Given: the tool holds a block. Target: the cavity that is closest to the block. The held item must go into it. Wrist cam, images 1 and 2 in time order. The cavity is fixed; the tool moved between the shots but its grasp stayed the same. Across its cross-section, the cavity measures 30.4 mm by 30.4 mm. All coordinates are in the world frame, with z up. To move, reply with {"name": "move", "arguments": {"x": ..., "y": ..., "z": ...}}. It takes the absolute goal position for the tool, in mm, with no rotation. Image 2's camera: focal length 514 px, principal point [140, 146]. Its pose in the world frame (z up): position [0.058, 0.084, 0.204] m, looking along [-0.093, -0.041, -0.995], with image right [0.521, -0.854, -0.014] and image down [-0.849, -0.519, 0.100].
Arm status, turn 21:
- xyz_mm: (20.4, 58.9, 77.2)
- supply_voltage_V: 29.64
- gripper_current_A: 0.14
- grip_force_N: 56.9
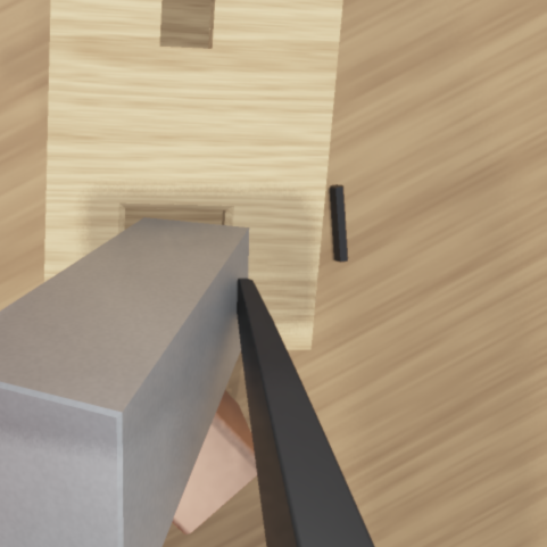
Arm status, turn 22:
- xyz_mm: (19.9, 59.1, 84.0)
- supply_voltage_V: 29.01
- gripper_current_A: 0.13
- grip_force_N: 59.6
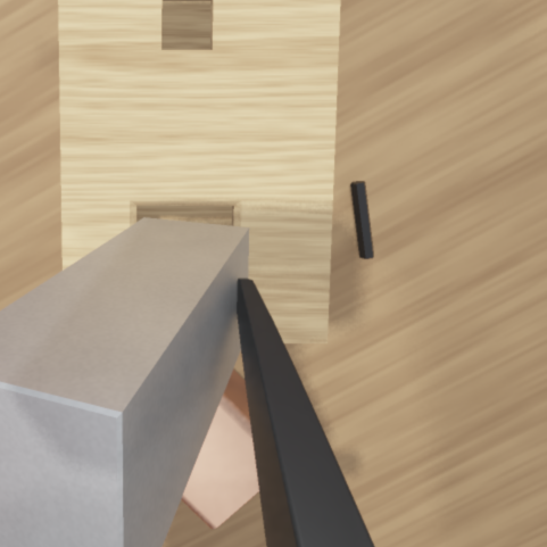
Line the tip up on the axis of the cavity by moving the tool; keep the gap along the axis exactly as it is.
{"name": "move", "arguments": {"x": 19.2, "y": 60.3, "z": 84.0}}

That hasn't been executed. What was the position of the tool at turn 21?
(20.4, 58.9, 77.2)
